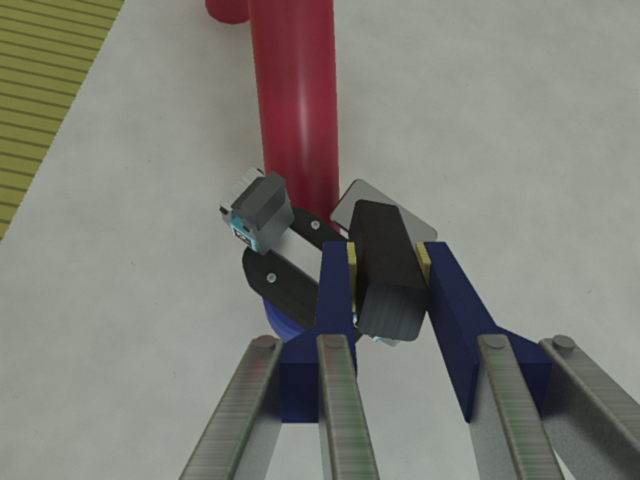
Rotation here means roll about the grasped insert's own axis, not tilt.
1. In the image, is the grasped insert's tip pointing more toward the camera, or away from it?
Away

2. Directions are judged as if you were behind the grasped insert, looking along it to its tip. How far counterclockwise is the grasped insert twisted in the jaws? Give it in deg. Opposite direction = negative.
-11

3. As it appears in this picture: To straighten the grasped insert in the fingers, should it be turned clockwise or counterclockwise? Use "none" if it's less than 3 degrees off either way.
Counterclockwise

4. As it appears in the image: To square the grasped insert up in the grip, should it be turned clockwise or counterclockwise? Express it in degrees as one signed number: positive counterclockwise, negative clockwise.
11
